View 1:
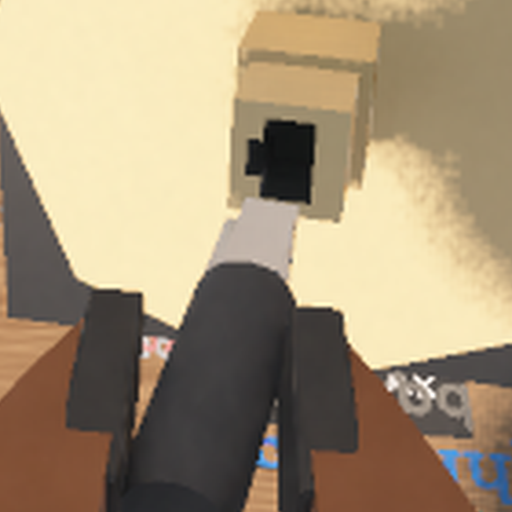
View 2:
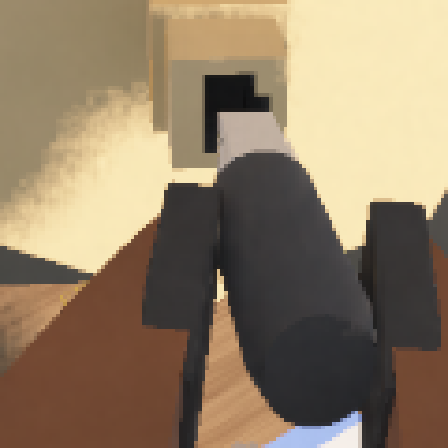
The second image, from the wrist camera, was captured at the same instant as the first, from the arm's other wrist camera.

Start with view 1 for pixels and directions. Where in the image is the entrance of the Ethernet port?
[287, 161]
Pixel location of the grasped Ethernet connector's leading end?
[268, 240]
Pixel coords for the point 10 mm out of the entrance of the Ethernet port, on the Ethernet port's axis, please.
[278, 192]
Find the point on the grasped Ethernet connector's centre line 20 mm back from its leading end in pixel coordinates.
[236, 334]
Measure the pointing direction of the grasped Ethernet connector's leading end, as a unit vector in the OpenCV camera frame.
[0.25, -0.63, 0.73]
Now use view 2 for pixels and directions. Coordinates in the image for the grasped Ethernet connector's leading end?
[242, 156]
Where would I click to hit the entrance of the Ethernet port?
[229, 114]
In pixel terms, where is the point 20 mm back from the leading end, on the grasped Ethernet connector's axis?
[267, 225]
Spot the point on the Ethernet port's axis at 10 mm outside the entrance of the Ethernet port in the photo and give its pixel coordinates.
[236, 146]
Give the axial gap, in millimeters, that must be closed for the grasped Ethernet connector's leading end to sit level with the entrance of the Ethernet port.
18 mm
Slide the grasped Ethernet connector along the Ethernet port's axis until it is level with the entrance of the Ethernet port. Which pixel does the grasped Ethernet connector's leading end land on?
[229, 95]
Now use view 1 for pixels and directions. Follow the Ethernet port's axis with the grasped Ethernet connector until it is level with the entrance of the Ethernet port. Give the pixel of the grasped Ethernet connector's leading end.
[287, 180]
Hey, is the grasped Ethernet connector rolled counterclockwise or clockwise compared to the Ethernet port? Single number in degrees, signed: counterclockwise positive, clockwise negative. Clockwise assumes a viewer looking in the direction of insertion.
-2
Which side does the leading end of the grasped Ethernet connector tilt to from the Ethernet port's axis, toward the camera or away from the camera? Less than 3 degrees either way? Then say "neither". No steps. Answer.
toward
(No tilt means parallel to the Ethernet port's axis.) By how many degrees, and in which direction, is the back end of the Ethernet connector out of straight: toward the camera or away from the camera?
5°, away from the camera
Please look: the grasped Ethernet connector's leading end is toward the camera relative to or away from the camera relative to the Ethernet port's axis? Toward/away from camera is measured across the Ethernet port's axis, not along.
away
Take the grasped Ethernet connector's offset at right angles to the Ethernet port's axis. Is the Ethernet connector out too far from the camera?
Yes
